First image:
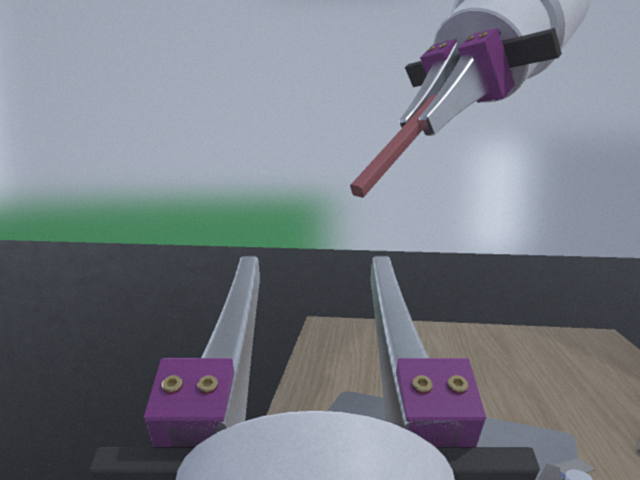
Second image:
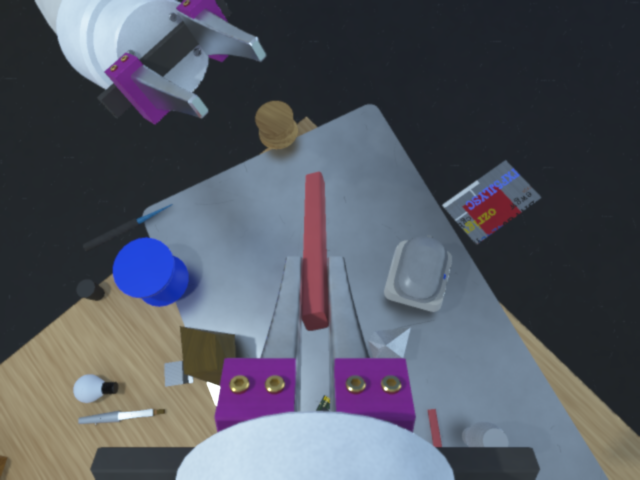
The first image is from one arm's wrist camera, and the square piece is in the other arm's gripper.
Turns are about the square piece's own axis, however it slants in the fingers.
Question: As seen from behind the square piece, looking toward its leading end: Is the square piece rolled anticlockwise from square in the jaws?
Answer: yes
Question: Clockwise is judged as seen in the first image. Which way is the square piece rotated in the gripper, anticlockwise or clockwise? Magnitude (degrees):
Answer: clockwise, 16°
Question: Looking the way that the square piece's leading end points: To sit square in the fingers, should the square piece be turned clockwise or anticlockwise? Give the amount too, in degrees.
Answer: clockwise, 16°
